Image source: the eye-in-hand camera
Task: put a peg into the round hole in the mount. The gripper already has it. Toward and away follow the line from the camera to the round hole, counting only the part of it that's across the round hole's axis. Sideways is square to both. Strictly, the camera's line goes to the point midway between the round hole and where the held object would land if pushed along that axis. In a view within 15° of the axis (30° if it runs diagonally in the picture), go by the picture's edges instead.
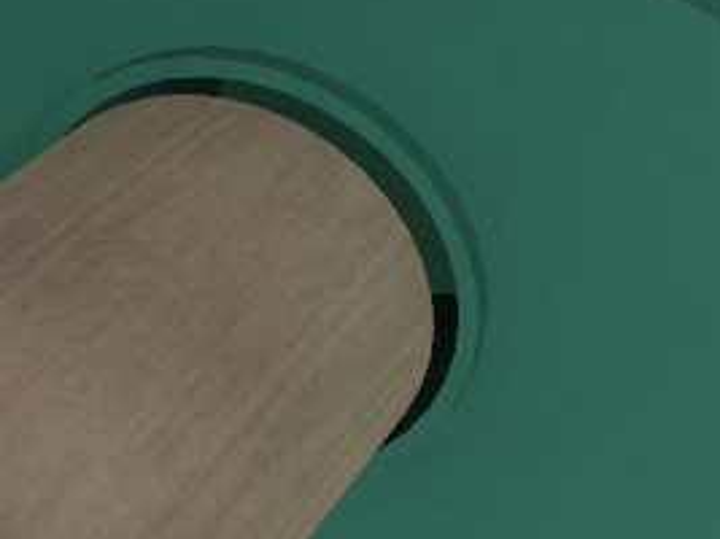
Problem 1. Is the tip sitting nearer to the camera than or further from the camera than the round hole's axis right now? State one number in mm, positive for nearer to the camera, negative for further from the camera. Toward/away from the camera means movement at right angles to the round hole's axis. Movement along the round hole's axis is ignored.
-0.5

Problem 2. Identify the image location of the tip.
x=229, y=291

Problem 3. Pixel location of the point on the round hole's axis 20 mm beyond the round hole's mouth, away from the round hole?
x=121, y=406

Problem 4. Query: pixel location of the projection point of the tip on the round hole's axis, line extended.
x=238, y=290

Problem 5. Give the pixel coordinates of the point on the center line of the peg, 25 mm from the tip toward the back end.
x=63, y=452

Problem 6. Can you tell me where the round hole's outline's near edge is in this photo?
x=379, y=150

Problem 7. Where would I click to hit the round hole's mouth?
x=246, y=282

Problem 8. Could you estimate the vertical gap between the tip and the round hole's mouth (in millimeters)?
1.5 mm

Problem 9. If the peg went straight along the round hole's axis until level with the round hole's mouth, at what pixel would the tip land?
x=237, y=283
